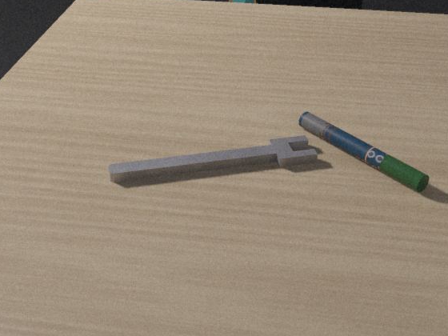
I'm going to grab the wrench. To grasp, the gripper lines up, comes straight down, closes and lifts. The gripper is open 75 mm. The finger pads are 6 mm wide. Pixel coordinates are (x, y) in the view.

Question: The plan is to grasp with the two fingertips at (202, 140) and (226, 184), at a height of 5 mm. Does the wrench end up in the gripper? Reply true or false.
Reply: true
